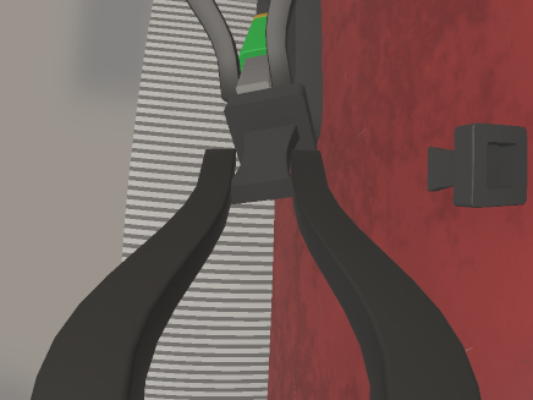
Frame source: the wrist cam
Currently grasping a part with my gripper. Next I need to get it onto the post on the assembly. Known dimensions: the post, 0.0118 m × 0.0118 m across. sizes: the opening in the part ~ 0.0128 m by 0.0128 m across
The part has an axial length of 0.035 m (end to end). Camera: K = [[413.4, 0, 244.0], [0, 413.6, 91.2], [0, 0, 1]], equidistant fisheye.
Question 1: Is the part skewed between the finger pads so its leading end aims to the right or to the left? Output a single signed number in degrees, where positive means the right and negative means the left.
6

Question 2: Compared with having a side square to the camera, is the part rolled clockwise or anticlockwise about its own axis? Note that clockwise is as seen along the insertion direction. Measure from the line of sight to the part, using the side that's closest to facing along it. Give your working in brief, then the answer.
Across its leading end, its midline runs from (238, 128) to (311, 116)
Square to the camera, that would run from (237, 115) to (311, 130)
So it's rolled about 24° anticlockwise
=> Anticlockwise

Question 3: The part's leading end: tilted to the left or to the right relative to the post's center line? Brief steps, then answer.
Leading end at (274, 122)
30 mm back along its center line: (262, 179)
If it were straight, that would be at (270, 176)
The difference has a component of 7.7 px to the left
At about 4.21 px/mm, that's 7.7 / 4.21 = 1.8 mm
Its rear end leans asin(1.8 / 30) = 3° that way, so its leading end points to the right
=> Right

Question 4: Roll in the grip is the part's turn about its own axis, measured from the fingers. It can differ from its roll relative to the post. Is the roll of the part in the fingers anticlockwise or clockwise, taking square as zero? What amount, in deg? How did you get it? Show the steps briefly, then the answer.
Across its leading end, its midline runs from (238, 128) to (311, 116)
Square in the fingers, that would run from (236, 120) to (312, 125)
So it's rolled about 15° anticlockwise
=> 15° anticlockwise

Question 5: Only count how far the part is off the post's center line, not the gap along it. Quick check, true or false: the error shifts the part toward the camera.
True

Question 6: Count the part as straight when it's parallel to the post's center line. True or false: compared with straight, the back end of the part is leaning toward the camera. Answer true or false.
false

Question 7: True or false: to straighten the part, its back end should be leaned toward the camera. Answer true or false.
true
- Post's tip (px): (255, 98)
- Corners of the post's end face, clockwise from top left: (235, 86), (267, 80), (274, 111), (242, 116)
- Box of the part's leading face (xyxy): [228, 81, 318, 159]
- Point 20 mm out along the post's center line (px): (250, 122)
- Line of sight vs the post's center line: 22°
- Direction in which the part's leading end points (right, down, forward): [0.16, -0.39, 0.91]
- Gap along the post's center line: 24.8 mm
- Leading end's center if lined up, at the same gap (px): (249, 129)
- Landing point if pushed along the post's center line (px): (276, 93)
